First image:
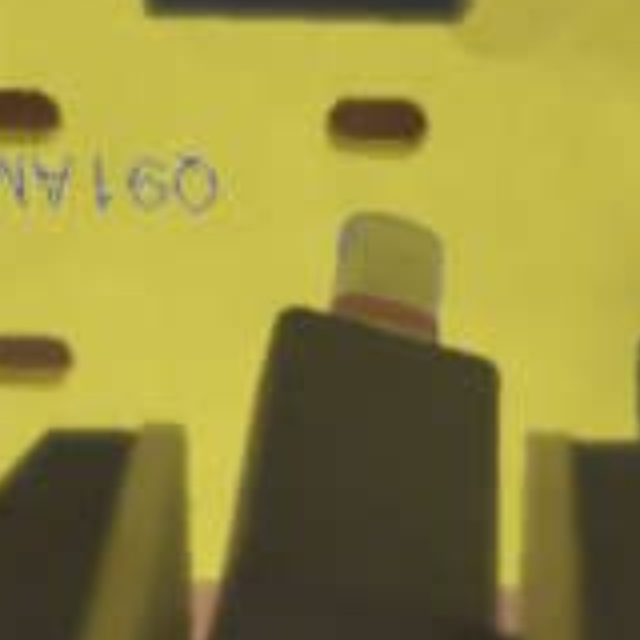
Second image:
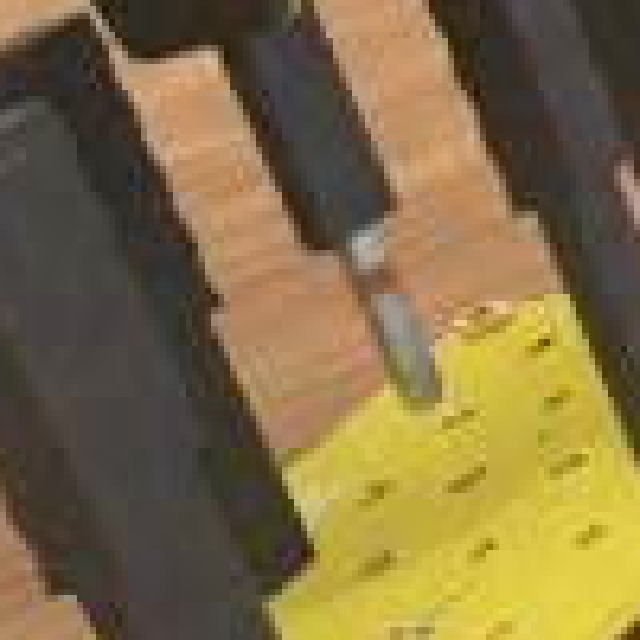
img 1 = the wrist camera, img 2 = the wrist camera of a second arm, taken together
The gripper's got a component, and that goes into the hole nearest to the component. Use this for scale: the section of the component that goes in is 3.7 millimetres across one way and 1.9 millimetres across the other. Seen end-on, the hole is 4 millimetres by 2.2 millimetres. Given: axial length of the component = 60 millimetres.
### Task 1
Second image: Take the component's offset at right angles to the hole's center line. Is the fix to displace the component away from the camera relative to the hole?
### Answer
No

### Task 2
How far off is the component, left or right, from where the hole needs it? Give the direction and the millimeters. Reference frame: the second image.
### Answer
1 mm right
